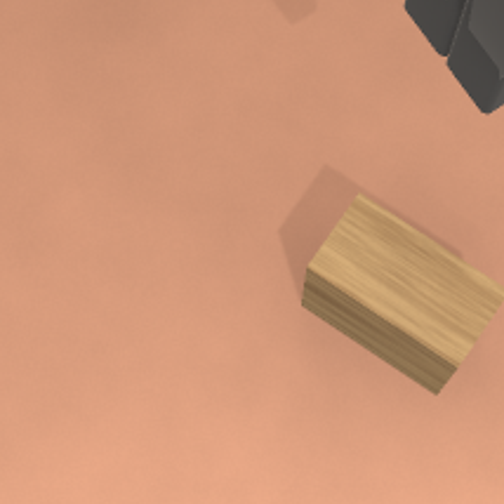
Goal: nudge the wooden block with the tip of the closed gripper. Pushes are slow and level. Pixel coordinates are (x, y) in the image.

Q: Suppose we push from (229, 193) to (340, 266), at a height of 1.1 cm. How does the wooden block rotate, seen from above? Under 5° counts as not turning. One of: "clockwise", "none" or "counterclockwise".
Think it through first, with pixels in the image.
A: In the image, it goes mostly right.
The center of mass is at (399, 298). Projected to the push's height, it's at (397, 304).
The push's line passes through the center of mass.
Pushing right, through the center of mass, slides it with almost no turn.
Answer: none
